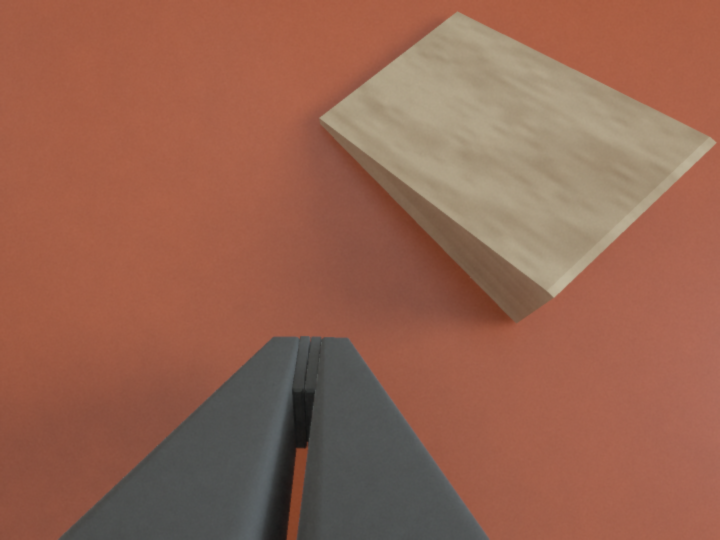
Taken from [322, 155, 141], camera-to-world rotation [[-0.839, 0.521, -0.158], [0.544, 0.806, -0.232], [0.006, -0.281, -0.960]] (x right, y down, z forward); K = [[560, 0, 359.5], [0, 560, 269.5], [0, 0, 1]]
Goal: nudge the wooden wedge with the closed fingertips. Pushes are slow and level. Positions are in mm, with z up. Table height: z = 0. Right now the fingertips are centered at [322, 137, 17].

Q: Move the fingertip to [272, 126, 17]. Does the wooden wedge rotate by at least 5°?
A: No.

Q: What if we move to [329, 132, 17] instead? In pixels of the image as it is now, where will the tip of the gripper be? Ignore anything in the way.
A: [276, 363]

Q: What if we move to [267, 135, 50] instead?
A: [554, 168]

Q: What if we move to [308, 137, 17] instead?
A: [365, 330]

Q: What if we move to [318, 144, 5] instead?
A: [346, 387]
